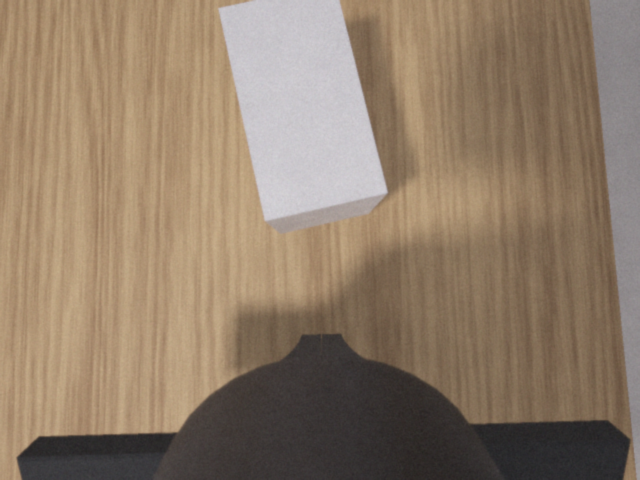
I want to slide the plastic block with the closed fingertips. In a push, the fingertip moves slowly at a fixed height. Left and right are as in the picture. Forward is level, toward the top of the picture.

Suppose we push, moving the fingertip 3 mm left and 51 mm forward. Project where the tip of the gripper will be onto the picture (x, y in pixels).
(312, 207)

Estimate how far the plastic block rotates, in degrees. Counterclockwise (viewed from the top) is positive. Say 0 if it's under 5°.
0

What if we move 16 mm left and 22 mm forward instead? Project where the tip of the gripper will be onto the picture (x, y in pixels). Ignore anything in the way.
(276, 289)
